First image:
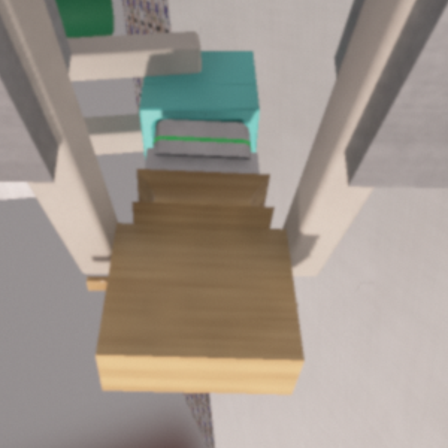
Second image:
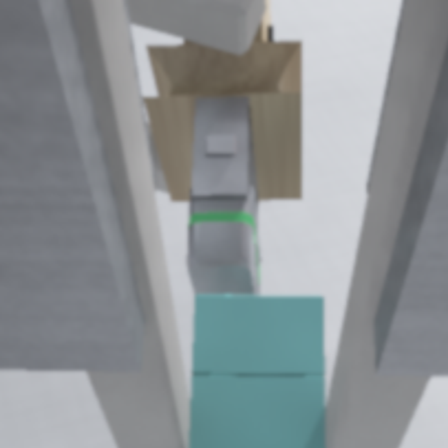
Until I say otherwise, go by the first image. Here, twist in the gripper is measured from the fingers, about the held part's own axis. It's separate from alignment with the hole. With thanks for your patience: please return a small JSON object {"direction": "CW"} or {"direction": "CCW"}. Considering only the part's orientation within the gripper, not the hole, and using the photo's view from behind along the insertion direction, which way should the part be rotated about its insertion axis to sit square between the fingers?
{"direction": "CCW"}
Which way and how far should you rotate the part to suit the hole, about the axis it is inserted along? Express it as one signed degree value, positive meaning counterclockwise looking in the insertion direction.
+3°
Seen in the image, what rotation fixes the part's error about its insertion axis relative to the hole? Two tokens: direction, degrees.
anticlockwise 3
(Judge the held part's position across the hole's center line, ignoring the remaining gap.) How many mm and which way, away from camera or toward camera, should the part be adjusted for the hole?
5.7 mm away from the camera.
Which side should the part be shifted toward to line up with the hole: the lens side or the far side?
the far side
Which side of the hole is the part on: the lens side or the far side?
the lens side
